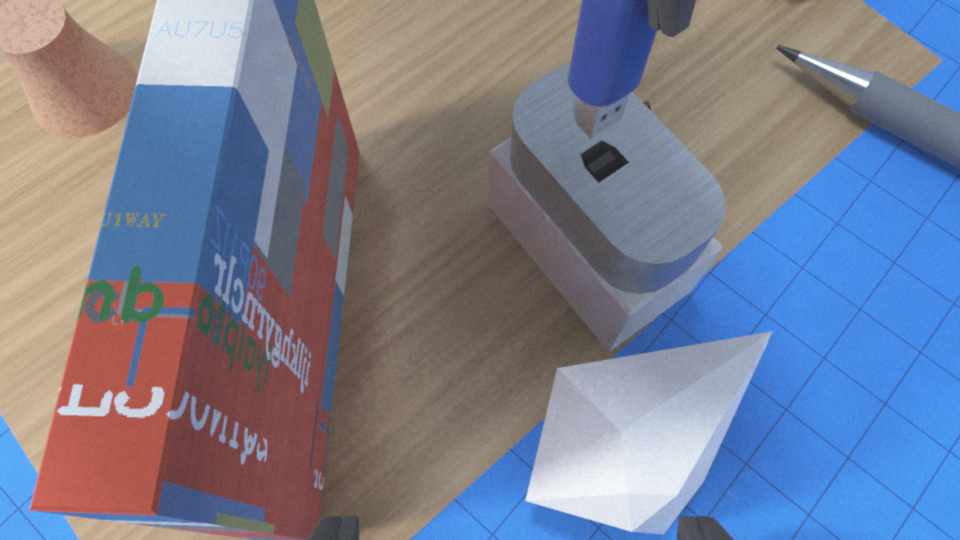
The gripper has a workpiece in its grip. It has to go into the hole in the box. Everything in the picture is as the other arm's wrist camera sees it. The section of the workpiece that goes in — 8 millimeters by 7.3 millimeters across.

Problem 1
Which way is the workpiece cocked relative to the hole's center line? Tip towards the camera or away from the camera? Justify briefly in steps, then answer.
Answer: Tip at (594, 118)
30 mm back along its center line: (621, 9)
If it were straight, that would be at (619, 14)
The difference has a component of 5.7 px away from the camera
At about 4.81 px/mm, that's 5.7 / 4.81 = 1.2 mm
Its rear end leans asin(1.2 / 30) = 2° that way, so its tip points towards the camera
=> Towards
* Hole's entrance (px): (602, 159)
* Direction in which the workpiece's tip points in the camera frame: [-0.01, 0.41, 0.91]
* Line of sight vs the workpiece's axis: 37°
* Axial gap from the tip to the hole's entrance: 14.7 mm
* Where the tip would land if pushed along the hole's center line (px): (585, 155)
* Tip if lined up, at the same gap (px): (613, 122)
